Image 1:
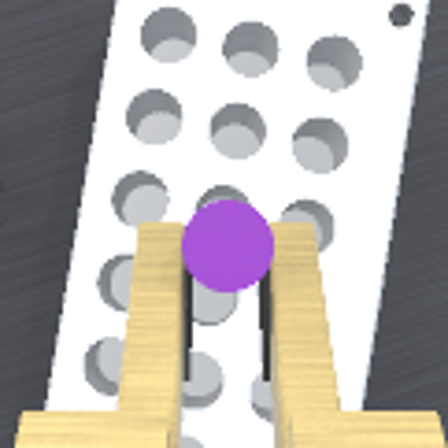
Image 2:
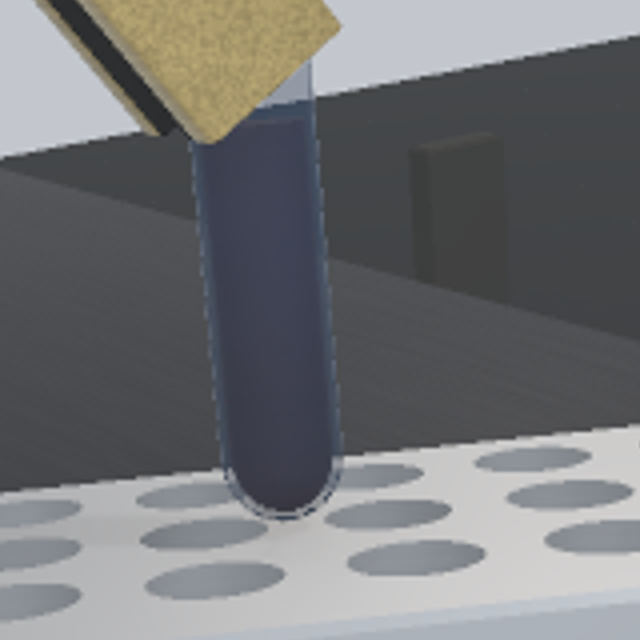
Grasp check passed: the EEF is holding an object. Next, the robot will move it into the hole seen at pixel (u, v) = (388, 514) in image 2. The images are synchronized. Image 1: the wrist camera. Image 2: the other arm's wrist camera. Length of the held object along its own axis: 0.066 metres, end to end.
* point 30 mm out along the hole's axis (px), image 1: [225, 201]
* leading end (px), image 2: [287, 518]
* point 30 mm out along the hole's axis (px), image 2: [363, 194]
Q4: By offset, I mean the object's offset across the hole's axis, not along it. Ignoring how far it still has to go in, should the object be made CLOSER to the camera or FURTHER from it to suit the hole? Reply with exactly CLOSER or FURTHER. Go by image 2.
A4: FURTHER
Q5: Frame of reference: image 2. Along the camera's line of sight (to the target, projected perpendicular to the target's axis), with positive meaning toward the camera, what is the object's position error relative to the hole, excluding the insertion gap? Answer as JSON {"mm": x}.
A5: {"mm": 2.4}
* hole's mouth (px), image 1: [223, 213]
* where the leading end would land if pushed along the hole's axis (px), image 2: [288, 528]
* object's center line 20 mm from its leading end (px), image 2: [268, 305]
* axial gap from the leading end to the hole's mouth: 1.0 mm
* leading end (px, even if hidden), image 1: [222, 260]
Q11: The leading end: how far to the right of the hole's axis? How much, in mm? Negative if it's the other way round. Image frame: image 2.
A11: -9.5
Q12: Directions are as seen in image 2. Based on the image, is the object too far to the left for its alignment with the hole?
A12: Yes
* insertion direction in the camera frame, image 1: [0.00, 0.03, 1.00]
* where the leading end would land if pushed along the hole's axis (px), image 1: [222, 261]
